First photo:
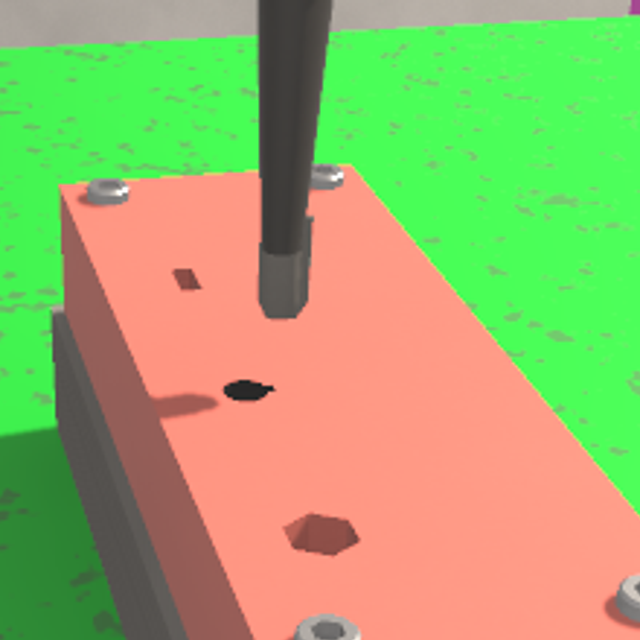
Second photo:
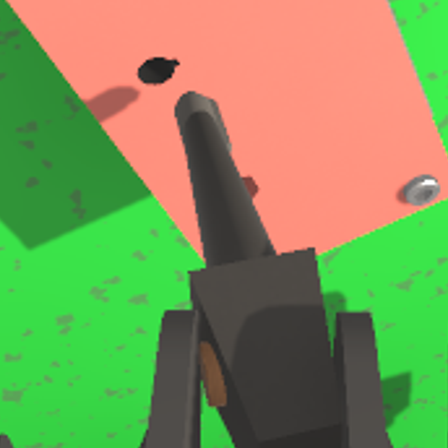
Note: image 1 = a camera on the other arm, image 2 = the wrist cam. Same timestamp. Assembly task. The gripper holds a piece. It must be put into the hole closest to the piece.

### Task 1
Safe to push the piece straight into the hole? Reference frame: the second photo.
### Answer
Not yet. Tilt the piece's tail end 9° further from the camera, pivoting on its tip. Twist it 21° anticlockwise, as seen from its tail end. Move the piece 3.1 mm to the left and 1.2 mm further from the camera. Then push it straight in.
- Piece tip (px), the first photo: [278, 316]
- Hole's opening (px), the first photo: [245, 390]
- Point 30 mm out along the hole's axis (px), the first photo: [256, 88]
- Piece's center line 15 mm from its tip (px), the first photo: [286, 159]
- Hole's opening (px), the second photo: [156, 71]
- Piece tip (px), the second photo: [190, 100]
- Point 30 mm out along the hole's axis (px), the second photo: [204, 266]
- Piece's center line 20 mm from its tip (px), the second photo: [224, 213]
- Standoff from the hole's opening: 7.6 mm
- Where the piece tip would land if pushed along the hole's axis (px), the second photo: [178, 58]
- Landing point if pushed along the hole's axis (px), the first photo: [274, 385]
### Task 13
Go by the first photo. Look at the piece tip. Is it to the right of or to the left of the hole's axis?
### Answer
Right
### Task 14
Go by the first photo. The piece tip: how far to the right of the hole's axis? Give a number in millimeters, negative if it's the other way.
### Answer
3.0
